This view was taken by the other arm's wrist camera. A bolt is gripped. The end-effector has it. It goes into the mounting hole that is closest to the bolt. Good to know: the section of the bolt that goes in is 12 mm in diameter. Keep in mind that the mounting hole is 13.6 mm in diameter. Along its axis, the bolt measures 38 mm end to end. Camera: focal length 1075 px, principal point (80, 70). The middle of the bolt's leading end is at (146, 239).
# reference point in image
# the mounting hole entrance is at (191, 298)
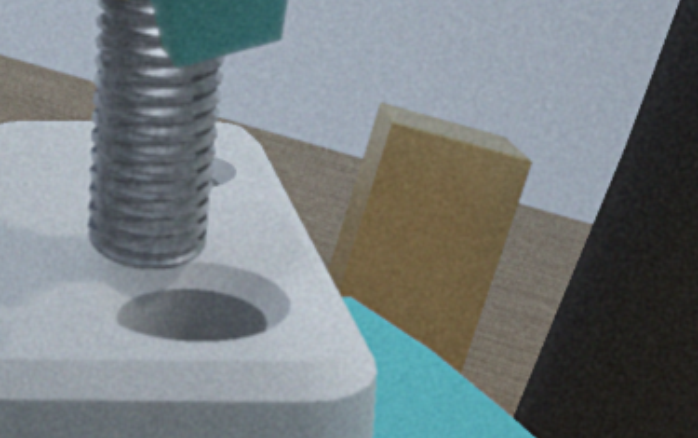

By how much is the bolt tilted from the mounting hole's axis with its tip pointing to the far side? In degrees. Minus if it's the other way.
11
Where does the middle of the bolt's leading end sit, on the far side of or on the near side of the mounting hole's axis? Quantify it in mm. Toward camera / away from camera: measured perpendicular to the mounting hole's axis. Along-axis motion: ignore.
Far side, 9.1 mm
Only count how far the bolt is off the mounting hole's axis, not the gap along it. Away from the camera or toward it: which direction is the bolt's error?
Away from the camera.
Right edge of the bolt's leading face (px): (205, 243)
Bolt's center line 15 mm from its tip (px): (156, 99)
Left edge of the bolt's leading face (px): (88, 234)
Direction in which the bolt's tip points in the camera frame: [-0.04, 0.92, 0.38]
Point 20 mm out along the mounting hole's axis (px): (196, 81)
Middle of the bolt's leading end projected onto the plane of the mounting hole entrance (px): (146, 259)
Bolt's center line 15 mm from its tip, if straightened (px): (148, 90)
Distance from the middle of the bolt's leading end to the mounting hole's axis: 10.0 mm
